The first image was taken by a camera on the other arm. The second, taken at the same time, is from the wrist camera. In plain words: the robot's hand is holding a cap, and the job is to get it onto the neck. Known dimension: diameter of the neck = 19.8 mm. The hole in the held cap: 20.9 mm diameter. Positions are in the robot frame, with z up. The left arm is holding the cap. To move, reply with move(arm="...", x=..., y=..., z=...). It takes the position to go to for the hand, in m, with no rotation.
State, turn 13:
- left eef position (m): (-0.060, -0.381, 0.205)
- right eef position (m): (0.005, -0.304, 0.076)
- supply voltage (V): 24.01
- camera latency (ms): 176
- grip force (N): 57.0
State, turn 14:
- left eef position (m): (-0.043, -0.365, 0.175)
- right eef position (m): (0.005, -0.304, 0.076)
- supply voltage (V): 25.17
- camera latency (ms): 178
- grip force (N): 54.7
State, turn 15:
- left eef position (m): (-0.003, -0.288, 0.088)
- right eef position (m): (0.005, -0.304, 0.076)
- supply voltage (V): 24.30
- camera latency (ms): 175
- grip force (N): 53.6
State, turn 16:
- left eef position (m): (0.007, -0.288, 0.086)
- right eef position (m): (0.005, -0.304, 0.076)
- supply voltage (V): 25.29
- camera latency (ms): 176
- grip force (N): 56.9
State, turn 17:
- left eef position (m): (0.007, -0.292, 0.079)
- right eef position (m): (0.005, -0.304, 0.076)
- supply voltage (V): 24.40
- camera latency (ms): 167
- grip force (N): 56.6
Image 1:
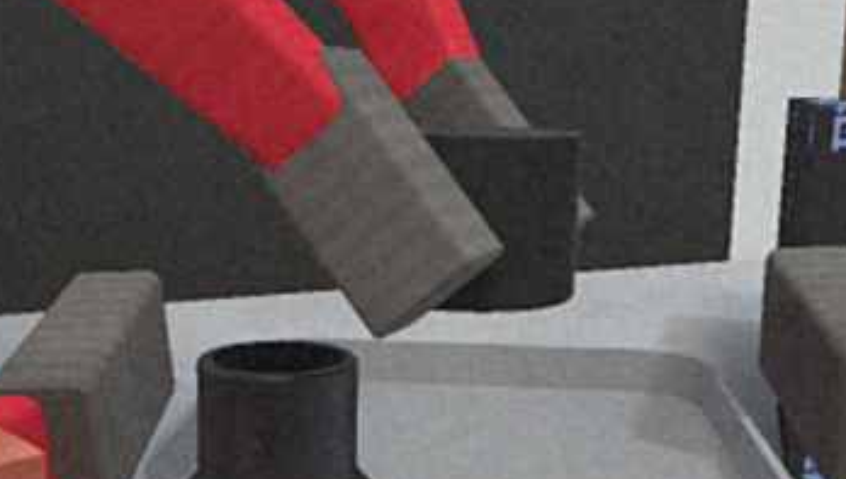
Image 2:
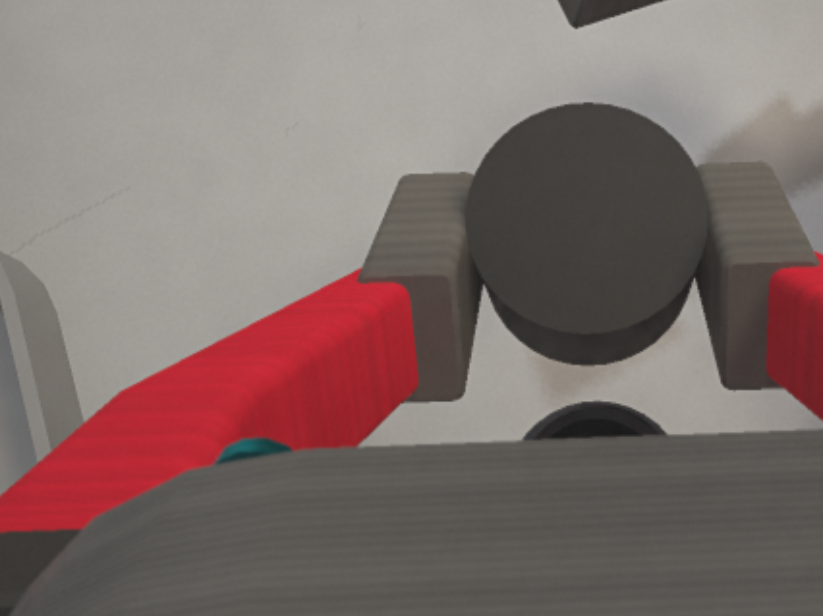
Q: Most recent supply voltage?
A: 24.40 V
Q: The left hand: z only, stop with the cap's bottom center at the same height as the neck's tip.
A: move(arm="left", x=0.007, y=-0.292, z=0.068)
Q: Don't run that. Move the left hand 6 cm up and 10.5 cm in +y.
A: move(arm="left", x=0.007, y=-0.187, z=0.139)
